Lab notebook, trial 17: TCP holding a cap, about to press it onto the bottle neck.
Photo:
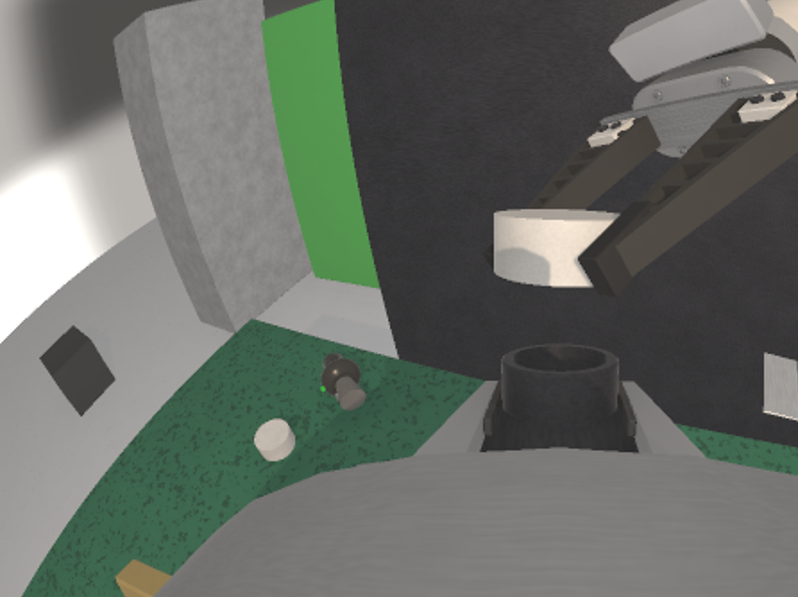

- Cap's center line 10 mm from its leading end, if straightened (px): (562, 238)
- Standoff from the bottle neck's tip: 27.8 mm
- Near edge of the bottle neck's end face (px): (559, 374)

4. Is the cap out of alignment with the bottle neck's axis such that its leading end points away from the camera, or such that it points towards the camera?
Away

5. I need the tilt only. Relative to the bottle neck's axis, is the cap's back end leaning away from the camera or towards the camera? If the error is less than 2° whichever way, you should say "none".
Towards

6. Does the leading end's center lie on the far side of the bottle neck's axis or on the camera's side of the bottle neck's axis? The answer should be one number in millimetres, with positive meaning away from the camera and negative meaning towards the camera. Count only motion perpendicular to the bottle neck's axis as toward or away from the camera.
-2.9
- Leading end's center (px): (562, 270)
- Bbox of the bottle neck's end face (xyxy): [503, 344, 616, 374]
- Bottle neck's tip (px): (560, 357)
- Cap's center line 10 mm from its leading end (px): (563, 238)
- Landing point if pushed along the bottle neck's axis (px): (561, 359)
